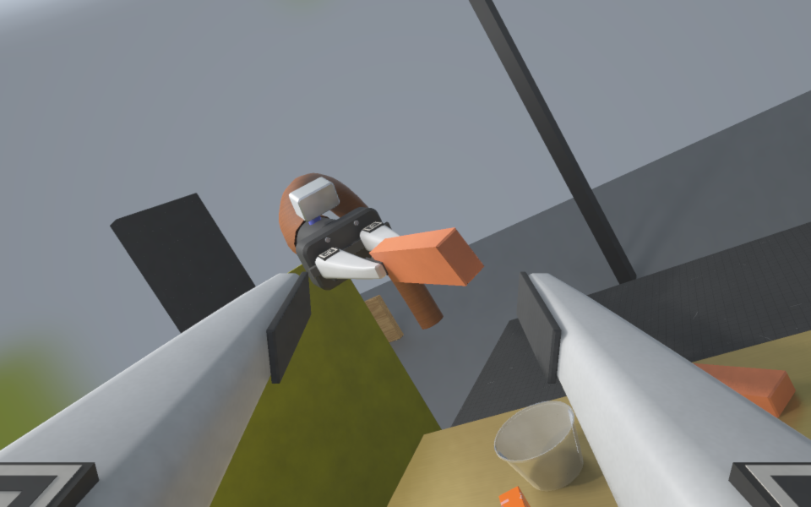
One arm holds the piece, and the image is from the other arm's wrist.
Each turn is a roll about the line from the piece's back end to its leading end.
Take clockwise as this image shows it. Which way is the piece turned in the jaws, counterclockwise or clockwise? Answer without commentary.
counterclockwise

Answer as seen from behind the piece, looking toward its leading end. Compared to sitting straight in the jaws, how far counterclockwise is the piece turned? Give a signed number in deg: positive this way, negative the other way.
-10.5

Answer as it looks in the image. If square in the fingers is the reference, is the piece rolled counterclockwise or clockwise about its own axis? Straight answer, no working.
counterclockwise

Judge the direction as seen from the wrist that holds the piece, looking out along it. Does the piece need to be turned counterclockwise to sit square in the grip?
yes
